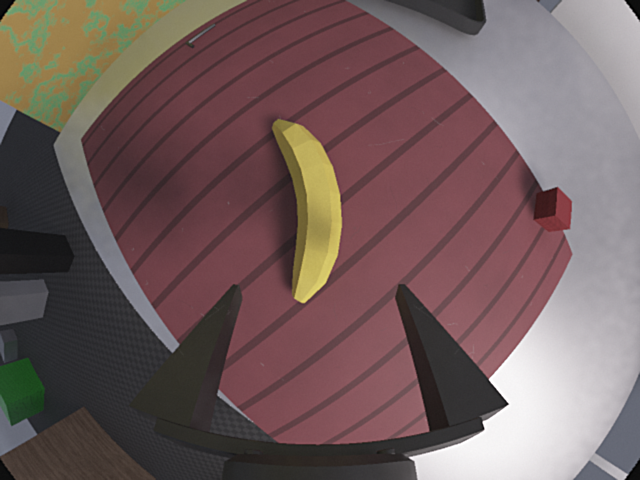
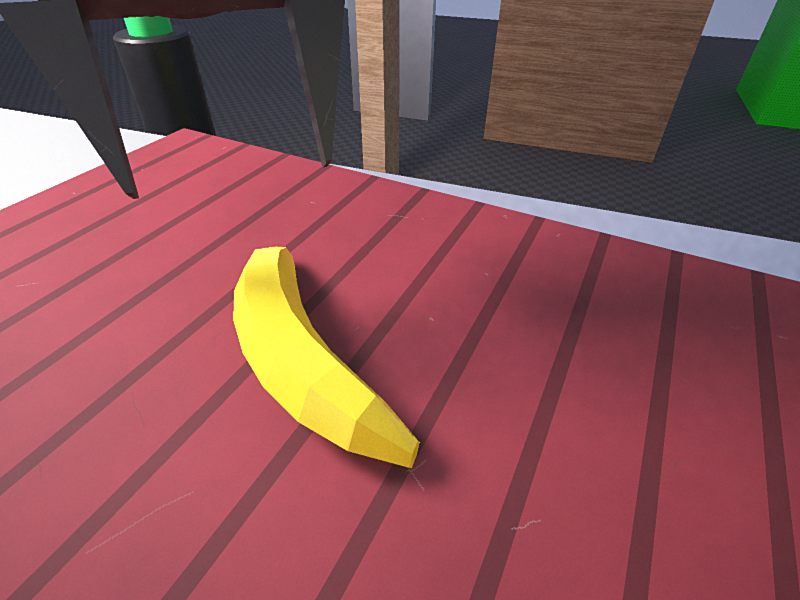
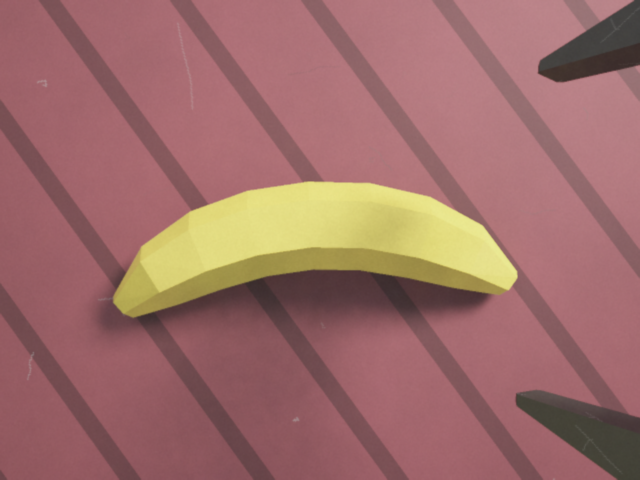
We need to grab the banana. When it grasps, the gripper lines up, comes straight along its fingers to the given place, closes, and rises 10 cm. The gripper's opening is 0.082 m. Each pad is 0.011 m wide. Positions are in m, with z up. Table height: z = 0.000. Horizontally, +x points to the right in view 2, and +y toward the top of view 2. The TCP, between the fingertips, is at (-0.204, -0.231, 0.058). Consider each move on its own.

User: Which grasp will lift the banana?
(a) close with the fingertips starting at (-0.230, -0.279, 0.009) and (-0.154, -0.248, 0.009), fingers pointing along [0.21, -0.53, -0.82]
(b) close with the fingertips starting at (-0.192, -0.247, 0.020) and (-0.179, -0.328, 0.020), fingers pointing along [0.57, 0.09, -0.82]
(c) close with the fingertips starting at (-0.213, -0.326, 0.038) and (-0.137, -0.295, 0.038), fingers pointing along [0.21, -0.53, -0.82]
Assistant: (a)
